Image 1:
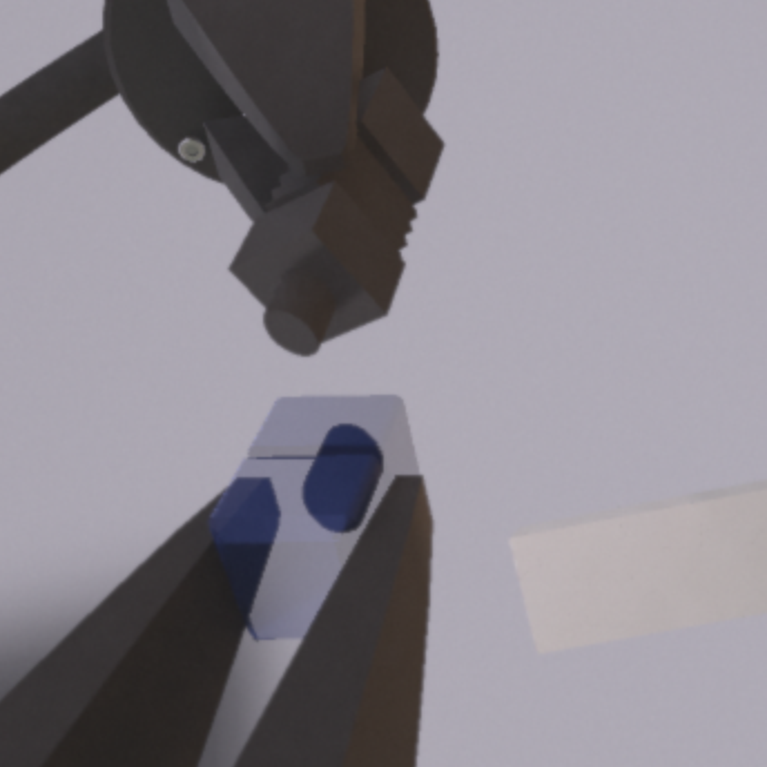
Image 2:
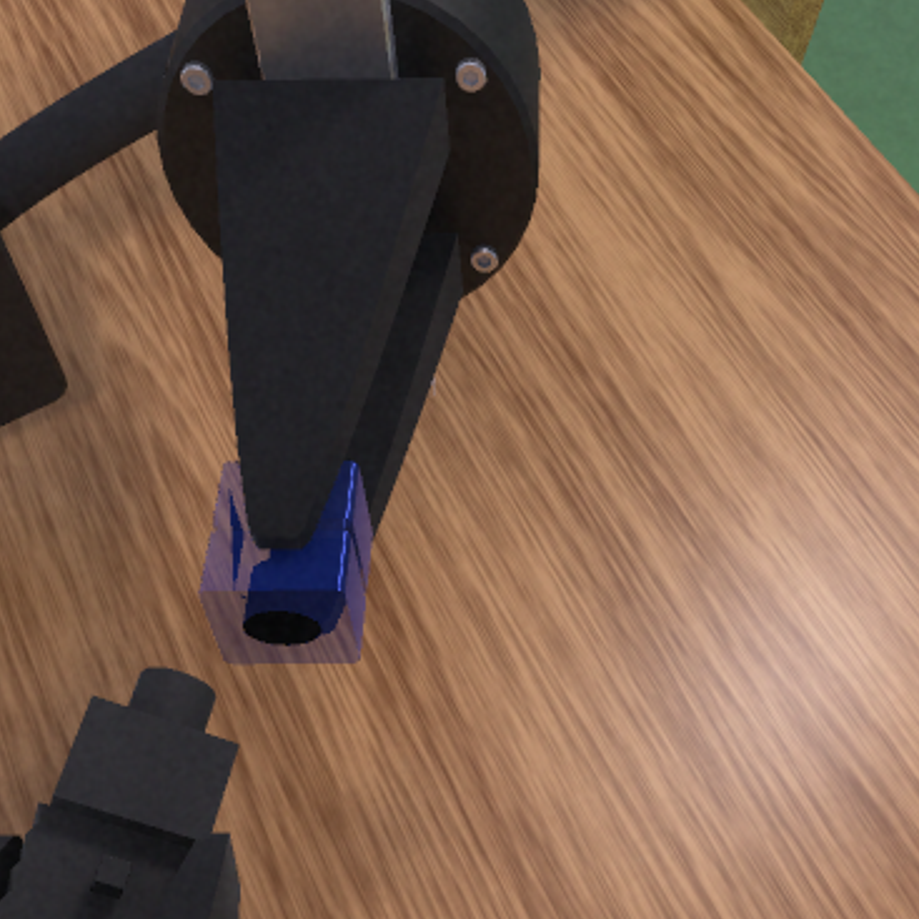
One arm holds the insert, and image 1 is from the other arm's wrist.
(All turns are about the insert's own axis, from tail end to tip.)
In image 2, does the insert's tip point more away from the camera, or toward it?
Away

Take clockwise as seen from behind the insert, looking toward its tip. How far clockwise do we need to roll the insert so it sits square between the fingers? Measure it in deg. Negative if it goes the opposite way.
-25

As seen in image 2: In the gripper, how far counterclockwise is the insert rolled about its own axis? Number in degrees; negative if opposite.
-25

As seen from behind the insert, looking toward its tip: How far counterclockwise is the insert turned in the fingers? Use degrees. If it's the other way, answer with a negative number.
-25
